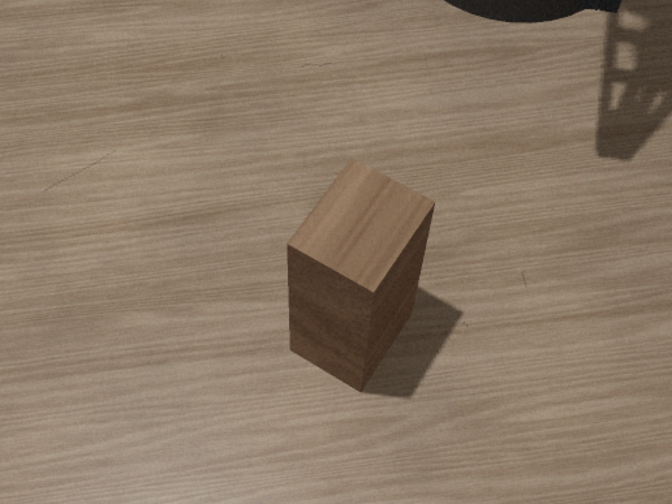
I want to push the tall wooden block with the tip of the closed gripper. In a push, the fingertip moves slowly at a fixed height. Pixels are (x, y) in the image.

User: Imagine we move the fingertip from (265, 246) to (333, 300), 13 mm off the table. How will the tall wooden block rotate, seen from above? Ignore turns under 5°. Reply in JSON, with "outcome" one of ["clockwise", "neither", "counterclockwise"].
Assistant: {"outcome": "neither"}
